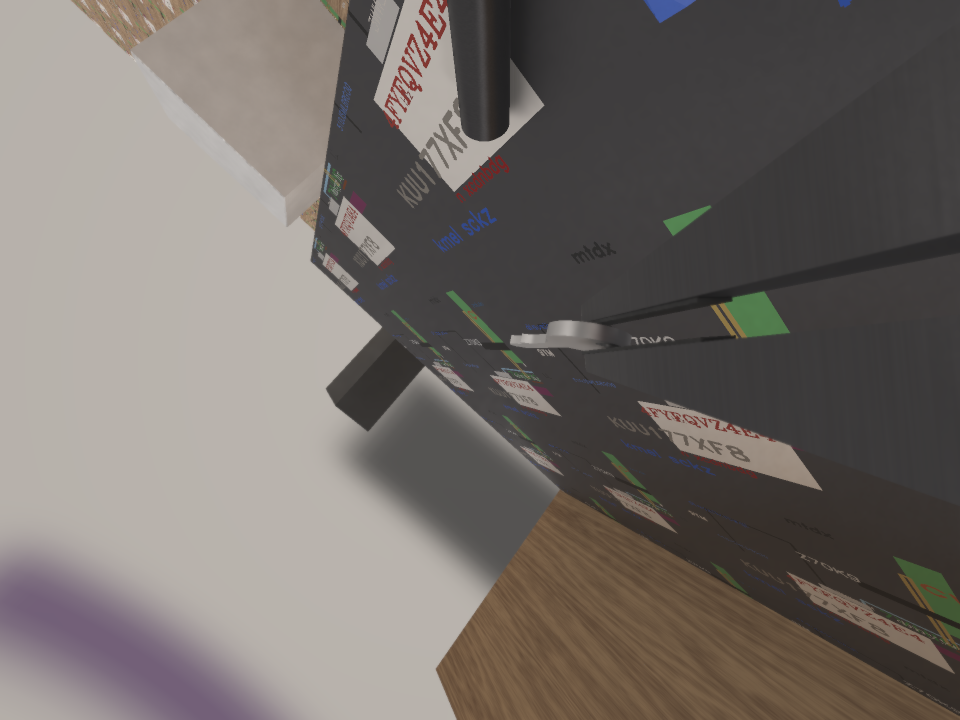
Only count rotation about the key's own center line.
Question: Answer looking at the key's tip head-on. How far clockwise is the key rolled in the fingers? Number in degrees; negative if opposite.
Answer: -16
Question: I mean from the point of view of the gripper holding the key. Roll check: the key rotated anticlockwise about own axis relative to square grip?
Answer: no
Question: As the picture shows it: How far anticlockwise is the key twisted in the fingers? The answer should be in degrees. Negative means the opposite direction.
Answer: -16
